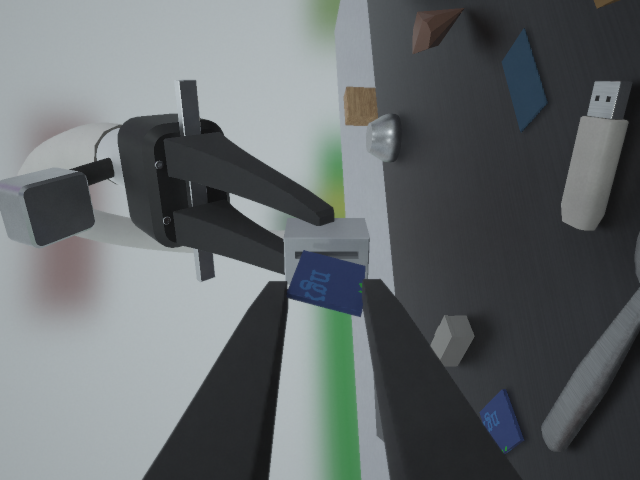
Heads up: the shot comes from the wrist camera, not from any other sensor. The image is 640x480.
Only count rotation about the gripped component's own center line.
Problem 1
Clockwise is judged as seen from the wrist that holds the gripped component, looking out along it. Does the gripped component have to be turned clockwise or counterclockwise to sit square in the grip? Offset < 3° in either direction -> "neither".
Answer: counterclockwise
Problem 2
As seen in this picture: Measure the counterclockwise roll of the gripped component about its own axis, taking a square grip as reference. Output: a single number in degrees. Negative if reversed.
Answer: -14
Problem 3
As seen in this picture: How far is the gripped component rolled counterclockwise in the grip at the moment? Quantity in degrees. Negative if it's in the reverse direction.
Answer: -14
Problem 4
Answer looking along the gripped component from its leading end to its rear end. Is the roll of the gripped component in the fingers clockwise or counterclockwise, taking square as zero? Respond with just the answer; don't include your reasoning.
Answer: counterclockwise
